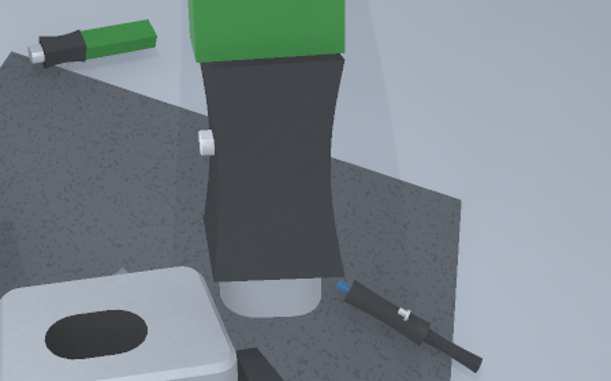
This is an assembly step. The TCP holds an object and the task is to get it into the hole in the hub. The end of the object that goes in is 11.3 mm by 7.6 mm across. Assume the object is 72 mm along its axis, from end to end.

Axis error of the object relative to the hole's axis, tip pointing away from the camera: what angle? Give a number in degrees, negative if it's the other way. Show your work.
Tip at (270, 297)
30 mm back along its center line: (262, 47)
If it were straight, that would be at (262, 47)
The difference has a component of 0.4 px toward the camera
At about 3.13 px/mm, that's 0.4 / 3.13 = 0.1 mm
Its rear end leans asin(0.1 / 30) = 0° that way
=> 0

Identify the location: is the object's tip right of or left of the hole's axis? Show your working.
Tip at (270, 297), hole at (96, 333)
Gap along the axis ≈ 1.3 mm
Pushed straight in, it lands at (270, 307)
Its miss has a component of 175.9 px right
Scale that way ≈ 8.87 px/mm
Offset = 175.9 / 8.87 = 19.8 mm
=> right

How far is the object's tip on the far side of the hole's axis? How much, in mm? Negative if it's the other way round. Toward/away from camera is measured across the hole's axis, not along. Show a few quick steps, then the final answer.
Tip at (270, 297), hole at (96, 333)
Gap along the axis ≈ 1.3 mm
Pushed straight in, it lands at (270, 307)
Its miss has a component of 21.9 px away from the camera
Scale that way ≈ 5.51 px/mm
Offset = 21.9 / 5.51 = 4.0 mm
=> 4.0

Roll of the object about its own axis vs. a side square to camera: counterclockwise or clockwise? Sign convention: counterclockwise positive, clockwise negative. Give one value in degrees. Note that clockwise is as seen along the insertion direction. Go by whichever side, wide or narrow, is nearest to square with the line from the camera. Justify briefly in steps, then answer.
Across its tip, its midline runs from (223, 299) to (317, 295)
Square to the camera, that would run from (223, 295) to (318, 299)
So it's rolled about 8° counterclockwise
=> 8

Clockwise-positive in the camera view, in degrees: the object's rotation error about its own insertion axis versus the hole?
9°

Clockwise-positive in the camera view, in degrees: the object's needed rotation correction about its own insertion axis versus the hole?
-9°

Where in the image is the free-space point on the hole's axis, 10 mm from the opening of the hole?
(88, 255)

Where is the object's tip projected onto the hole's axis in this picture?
(95, 323)
